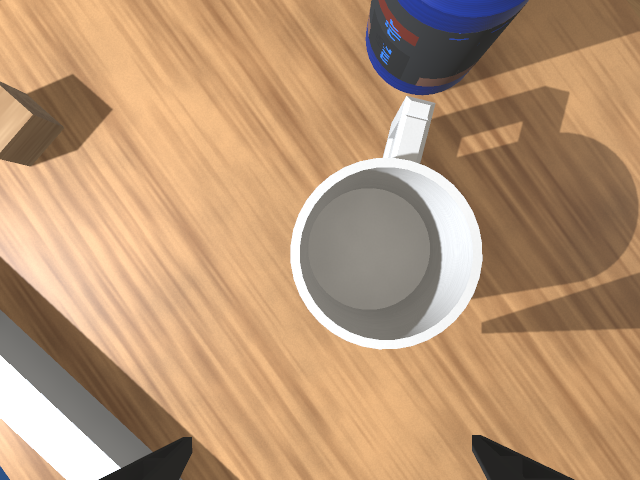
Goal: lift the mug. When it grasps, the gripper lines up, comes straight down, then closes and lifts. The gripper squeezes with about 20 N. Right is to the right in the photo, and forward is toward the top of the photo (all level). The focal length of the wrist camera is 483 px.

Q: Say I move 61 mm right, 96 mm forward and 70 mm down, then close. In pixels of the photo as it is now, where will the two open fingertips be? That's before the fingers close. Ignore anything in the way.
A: (364, 176) and (559, 173)

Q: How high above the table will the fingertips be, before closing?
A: 34 mm

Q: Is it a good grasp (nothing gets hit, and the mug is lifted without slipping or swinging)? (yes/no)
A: no
